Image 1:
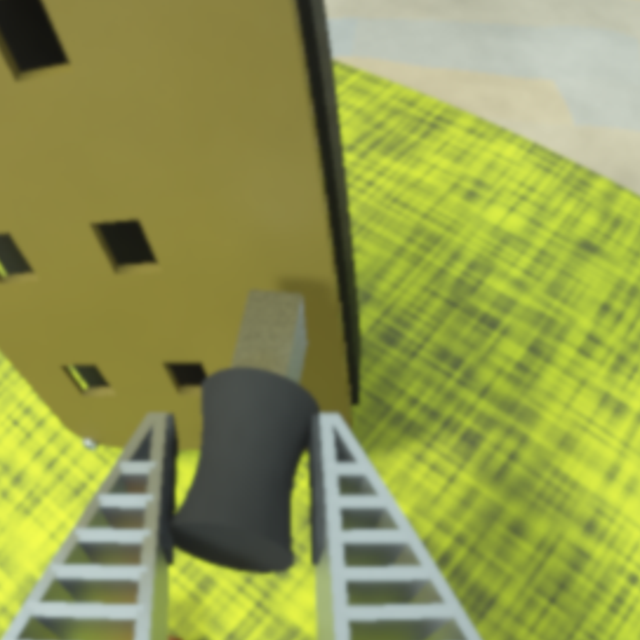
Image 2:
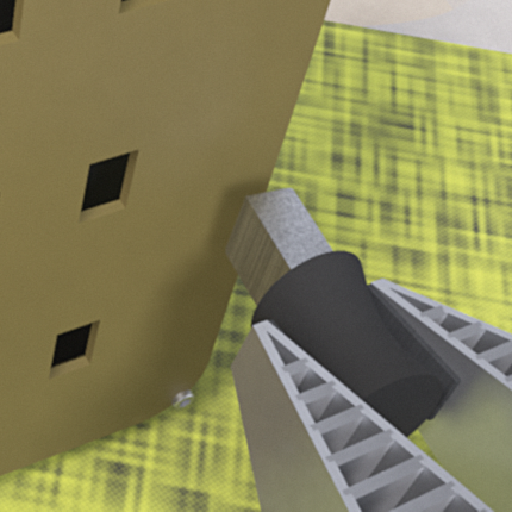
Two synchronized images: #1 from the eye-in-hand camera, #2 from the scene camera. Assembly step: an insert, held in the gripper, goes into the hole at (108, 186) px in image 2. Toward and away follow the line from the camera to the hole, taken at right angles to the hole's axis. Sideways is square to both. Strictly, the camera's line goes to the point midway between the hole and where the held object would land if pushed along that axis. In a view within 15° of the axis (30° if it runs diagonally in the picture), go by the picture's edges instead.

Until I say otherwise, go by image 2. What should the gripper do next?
Swing the insert's back end 5° to the right and 3° away from the viewer, pivoting on its leading end. Twist it 3° anticlockwise, as seen from its back end. Shift the insert 20 mm to the left and 26 mm toward the viewer. Then guide it straight in.

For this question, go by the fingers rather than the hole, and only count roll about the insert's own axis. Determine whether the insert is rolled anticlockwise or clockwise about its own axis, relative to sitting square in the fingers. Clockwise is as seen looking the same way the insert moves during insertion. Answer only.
anticlockwise
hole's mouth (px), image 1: (126,248)
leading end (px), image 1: (279,315)
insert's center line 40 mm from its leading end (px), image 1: (240,499)
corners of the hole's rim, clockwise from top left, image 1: (88,223), (138,218), (162,271), (115,274)
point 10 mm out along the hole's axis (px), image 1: (117,286)
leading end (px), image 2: (256,218)
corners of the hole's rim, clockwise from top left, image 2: (89,164), (139,149), (125,208), (78,223)
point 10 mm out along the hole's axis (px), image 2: (133,224)
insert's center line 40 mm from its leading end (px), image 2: (355,378)
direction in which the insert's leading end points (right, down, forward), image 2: [-0.33, -0.72, 0.61]
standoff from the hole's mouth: 10 mm
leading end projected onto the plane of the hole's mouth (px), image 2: (231,184)
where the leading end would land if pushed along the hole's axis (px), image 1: (283,277)

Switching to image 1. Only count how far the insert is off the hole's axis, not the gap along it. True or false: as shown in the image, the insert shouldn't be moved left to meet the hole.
False

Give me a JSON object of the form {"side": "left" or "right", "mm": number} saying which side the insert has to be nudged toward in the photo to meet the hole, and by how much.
{"side": "left", "mm": 33}
